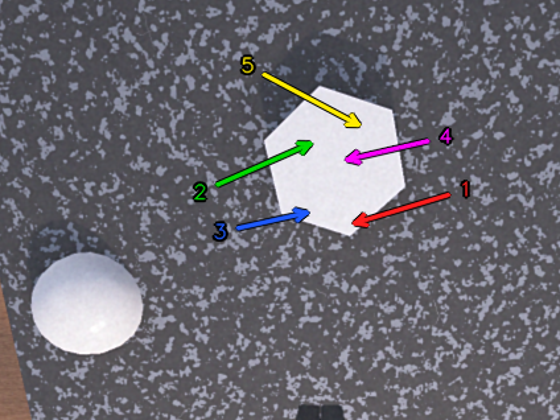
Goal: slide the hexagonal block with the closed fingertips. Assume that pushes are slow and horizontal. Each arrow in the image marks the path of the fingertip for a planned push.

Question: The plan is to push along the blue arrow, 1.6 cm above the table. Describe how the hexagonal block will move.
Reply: It slides, and turns counterclockwise by about 15° (seen from above).

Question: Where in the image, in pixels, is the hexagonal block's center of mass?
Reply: (334, 164)

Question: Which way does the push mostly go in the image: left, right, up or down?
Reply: right

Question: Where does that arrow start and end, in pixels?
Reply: From (238, 228) to (306, 212)
